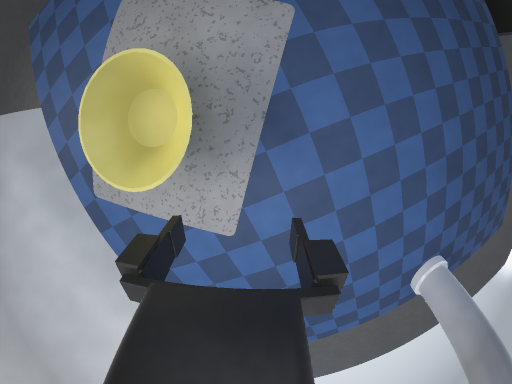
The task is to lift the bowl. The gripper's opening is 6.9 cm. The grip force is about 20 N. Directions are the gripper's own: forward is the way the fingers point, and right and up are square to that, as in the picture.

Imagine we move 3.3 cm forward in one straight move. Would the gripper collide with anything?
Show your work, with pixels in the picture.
Path of the gripper's tip: [235, 230] to [240, 206]
Height above the table: 9.3 cm to 6.0 cm
Nothing is in the way.
Answer: No

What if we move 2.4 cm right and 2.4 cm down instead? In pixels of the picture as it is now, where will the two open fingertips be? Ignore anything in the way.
[222, 257] and [319, 257]

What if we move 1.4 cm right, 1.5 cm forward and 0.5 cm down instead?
[209, 223] and [305, 224]

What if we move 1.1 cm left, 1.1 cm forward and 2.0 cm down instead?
[179, 241] and [270, 245]

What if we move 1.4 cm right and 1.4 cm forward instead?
[208, 218] and [307, 219]

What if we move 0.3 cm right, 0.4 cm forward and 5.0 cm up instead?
[180, 151] and [300, 151]

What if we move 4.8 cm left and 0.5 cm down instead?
[128, 228] and [215, 235]

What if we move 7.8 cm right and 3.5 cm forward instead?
[294, 206] and [370, 205]

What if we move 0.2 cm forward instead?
[184, 226] and [290, 228]
